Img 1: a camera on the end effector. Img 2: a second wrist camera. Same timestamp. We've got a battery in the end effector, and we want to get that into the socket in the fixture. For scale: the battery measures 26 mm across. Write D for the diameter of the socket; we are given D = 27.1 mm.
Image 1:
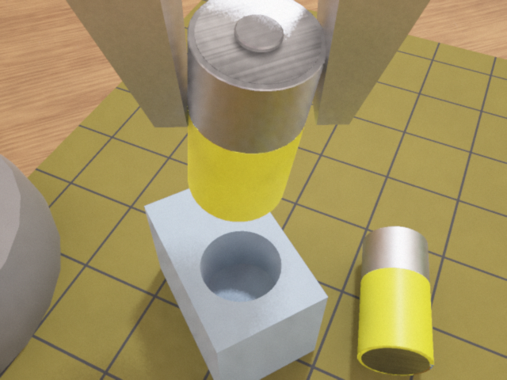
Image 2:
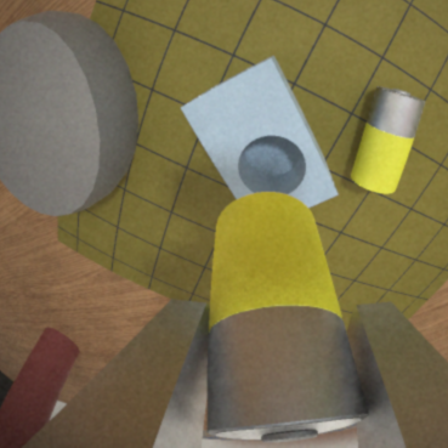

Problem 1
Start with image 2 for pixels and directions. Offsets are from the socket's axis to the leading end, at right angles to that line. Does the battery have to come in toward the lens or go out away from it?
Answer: out
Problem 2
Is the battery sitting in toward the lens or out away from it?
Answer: in
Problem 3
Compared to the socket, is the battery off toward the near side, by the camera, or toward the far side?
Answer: Toward the near side, 0.9 mm.
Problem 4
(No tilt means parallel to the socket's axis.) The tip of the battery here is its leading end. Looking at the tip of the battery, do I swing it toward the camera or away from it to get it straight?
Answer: Away
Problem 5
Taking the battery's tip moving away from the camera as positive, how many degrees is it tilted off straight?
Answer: -8°
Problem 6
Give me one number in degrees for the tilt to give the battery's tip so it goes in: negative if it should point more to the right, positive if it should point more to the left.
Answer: -6°
